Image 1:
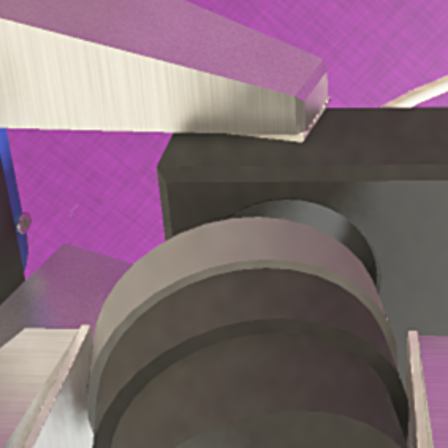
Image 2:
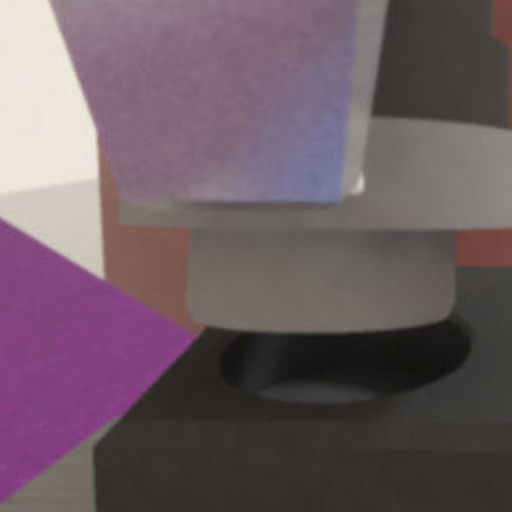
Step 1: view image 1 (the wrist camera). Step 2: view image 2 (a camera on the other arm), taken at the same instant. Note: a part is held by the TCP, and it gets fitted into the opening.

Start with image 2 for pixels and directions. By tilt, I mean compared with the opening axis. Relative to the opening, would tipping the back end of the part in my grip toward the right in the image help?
No
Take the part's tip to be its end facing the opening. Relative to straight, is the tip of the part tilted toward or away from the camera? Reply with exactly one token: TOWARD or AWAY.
TOWARD
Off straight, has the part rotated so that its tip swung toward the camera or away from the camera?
Toward the camera
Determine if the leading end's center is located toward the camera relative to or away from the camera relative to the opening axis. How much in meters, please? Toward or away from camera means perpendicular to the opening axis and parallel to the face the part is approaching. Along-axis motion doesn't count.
Toward, 0.0074 m
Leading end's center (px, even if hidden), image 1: (236, 298)
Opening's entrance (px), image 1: (289, 277)
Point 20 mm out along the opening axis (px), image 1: (277, 368)
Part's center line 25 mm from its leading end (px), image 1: (254, 426)
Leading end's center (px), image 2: (324, 313)
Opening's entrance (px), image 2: (347, 342)
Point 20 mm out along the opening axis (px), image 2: (345, 171)
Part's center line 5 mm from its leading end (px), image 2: (326, 265)
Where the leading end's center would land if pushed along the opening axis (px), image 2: (325, 371)
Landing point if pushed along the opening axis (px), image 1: (242, 273)
